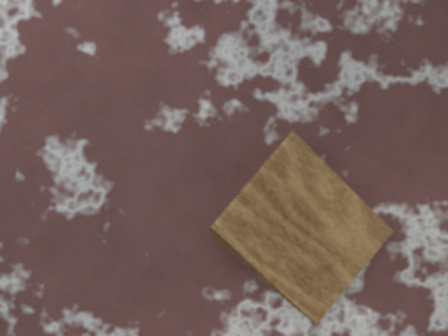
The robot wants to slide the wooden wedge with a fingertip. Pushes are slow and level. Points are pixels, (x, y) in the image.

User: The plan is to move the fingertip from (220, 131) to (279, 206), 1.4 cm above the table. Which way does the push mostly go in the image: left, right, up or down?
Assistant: down

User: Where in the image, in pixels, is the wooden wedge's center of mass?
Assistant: (288, 219)

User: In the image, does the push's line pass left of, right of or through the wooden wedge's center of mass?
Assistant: Through it

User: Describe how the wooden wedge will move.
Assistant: It slides along with almost no turn.
